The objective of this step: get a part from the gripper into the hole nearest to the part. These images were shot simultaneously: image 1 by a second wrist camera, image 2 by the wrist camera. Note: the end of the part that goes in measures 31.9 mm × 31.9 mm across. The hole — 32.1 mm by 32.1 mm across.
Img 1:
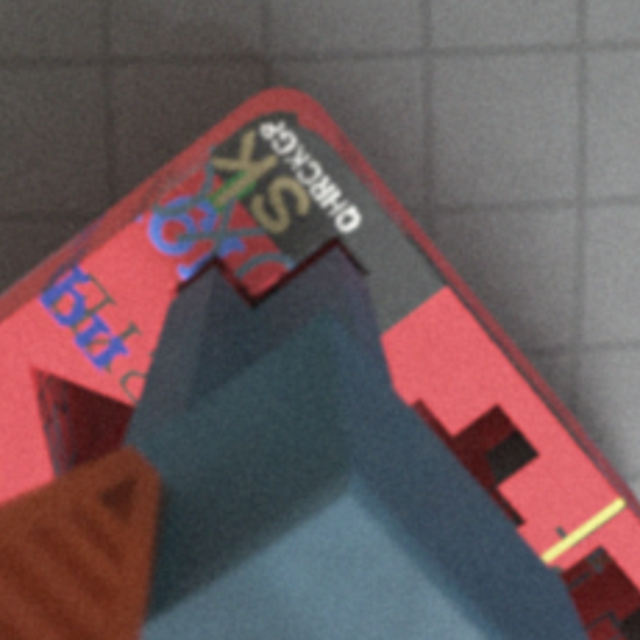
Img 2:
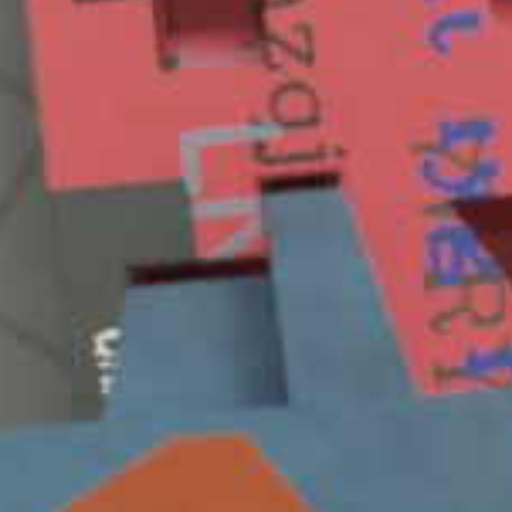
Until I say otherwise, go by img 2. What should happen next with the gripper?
It's lined up and straight, so slide it straight in.
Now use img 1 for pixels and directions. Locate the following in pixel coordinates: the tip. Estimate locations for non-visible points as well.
(286, 314)
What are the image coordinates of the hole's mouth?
(286, 302)
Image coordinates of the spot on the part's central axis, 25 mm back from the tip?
(287, 359)
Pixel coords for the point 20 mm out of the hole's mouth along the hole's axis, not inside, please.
(286, 335)
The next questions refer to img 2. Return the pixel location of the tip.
(242, 310)
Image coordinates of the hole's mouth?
(241, 293)
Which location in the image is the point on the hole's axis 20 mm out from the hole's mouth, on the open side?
(244, 339)
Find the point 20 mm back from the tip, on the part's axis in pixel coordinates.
(245, 359)
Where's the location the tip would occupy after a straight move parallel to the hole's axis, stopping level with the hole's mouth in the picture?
(241, 293)
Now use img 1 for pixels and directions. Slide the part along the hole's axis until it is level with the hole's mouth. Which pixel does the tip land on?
(285, 302)
